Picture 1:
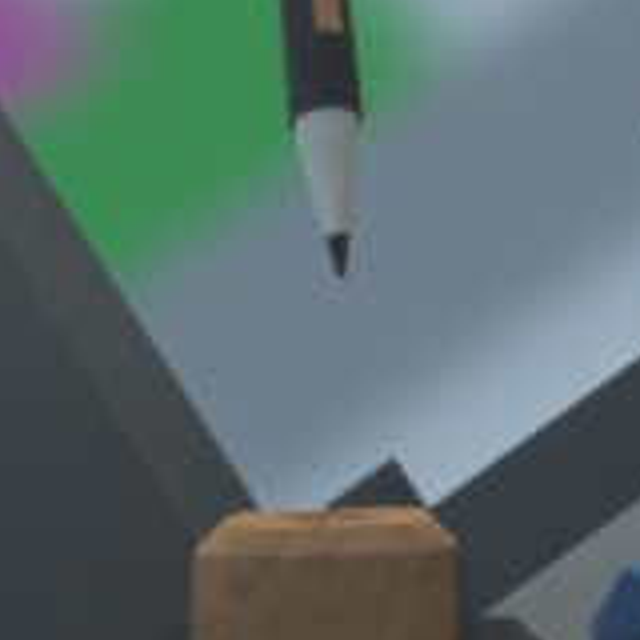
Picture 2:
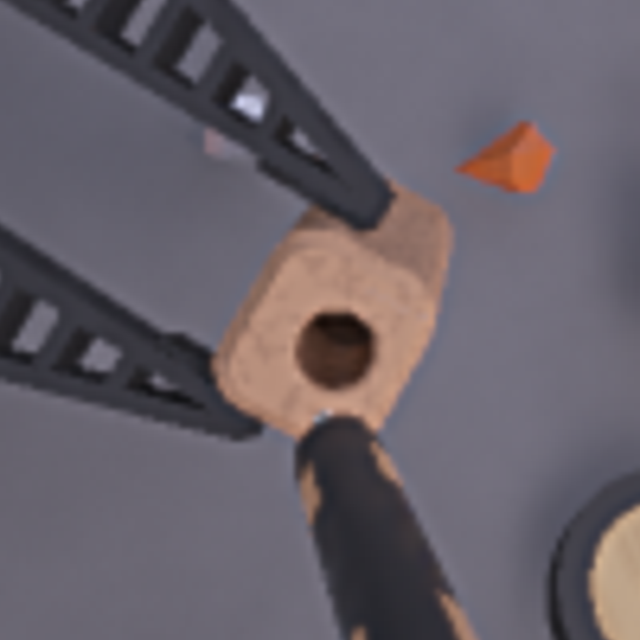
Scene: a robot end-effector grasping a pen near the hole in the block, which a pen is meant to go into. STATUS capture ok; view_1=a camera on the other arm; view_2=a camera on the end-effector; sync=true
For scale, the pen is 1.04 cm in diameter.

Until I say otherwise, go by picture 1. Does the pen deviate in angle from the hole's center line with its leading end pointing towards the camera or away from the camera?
Towards
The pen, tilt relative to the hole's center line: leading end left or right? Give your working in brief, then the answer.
Leading end at [341, 277]
30 mm back along its center line: [321, 69]
If it were straight, that would be at [344, 55]
The difference has a component of 23.4 px left
At about 7.25 px/mm, that's 23.4 / 7.25 = 3.2 mm
Its rear end leans asin(3.2 / 30) = 6° that way, so its leading end points right
Final answer: Right
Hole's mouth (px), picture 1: [329, 515]
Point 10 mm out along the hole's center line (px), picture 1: [330, 426]
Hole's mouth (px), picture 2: [334, 350]
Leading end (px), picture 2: [321, 414]
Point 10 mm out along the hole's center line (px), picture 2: [327, 366]
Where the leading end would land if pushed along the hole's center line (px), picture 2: [342, 363]
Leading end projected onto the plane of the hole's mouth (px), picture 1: [338, 514]
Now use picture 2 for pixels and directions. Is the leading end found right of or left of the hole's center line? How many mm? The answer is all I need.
Right, 1.1 mm
